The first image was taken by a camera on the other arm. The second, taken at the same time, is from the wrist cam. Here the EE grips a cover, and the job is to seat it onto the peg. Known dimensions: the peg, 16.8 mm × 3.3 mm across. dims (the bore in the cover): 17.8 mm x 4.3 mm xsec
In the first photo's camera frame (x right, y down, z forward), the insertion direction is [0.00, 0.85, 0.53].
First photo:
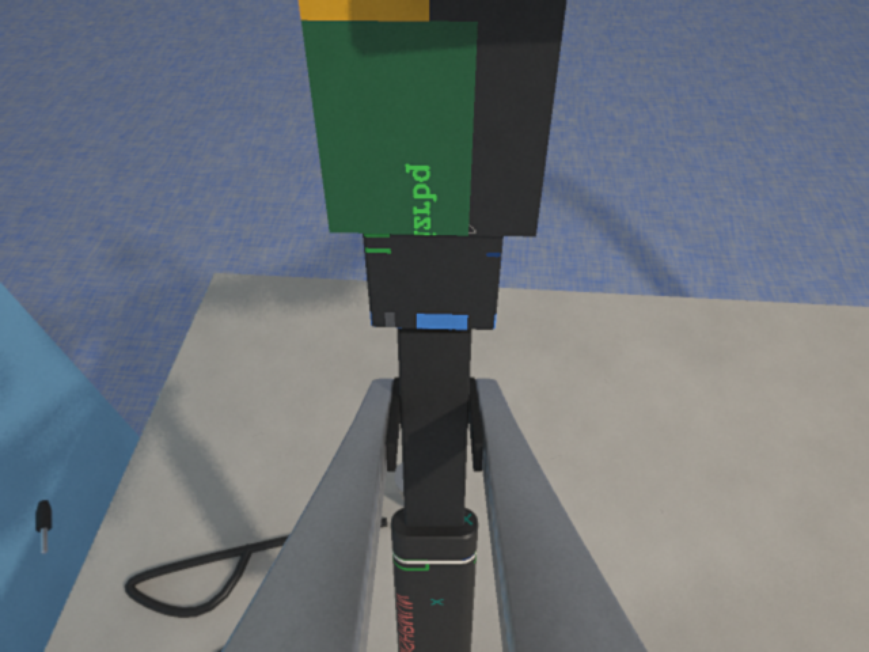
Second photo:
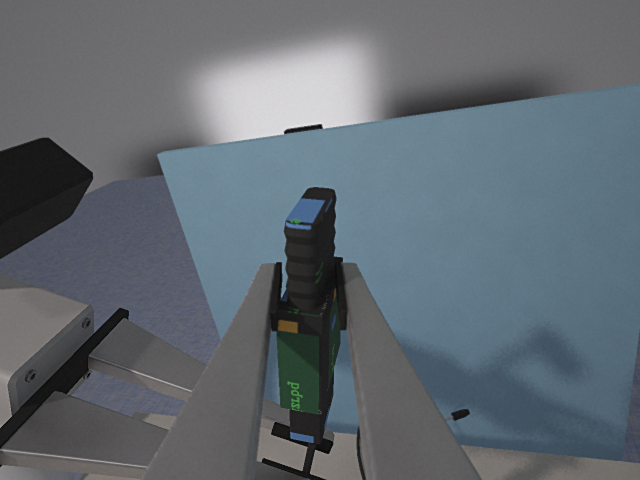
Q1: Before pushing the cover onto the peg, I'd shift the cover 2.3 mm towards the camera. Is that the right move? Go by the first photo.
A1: No. That move goes the wrong way. Tilt the cover's tail end 8.4 degrees away from the camera, pivoting on its leading end. Twist it 2.2 degrees counterclockwise, as seen from its tail end. Move the cover 2.3 mm away from the camera. Then guide it straight on.

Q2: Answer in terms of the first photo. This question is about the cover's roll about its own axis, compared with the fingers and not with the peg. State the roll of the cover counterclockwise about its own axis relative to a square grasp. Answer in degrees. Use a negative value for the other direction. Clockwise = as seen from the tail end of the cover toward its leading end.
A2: -14.2

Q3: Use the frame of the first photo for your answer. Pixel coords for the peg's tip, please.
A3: (434, 329)

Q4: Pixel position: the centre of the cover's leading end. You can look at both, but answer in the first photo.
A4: (434, 310)

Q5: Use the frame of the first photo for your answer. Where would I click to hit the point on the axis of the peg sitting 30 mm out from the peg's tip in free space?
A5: (434, 200)

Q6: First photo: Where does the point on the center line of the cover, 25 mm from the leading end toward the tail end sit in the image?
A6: (433, 206)

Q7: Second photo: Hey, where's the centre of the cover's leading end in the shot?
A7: (313, 415)

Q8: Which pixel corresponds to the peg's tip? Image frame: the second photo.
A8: (316, 426)

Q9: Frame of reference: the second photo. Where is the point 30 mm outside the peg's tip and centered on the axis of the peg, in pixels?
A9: (327, 375)

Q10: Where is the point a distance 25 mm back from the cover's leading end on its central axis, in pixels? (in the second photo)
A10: (312, 370)

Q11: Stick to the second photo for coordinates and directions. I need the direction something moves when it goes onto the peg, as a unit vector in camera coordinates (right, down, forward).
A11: [-0.15, 0.86, 0.48]

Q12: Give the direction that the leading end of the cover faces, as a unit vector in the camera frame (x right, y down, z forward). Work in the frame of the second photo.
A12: [0.00, 0.89, 0.46]

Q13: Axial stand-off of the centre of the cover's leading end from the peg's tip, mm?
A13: 6.2 mm

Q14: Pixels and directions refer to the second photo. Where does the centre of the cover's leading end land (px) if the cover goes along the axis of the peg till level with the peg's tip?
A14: (311, 425)

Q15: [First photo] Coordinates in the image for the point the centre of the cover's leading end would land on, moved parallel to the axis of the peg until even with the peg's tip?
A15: (434, 335)
